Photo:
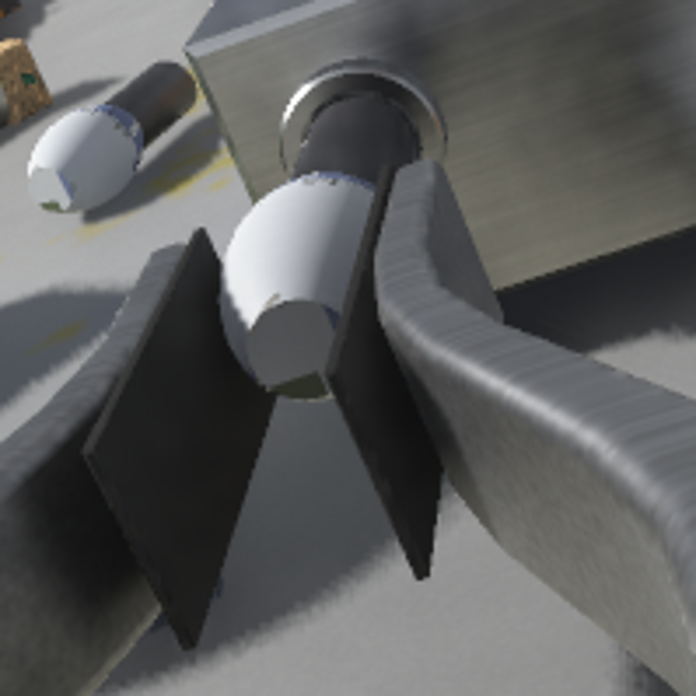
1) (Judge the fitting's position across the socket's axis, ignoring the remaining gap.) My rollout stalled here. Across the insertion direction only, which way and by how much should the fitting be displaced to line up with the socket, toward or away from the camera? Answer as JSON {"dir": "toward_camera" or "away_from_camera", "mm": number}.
{"dir": "away_from_camera", "mm": 1.8}
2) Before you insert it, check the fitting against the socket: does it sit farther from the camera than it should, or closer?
Closer
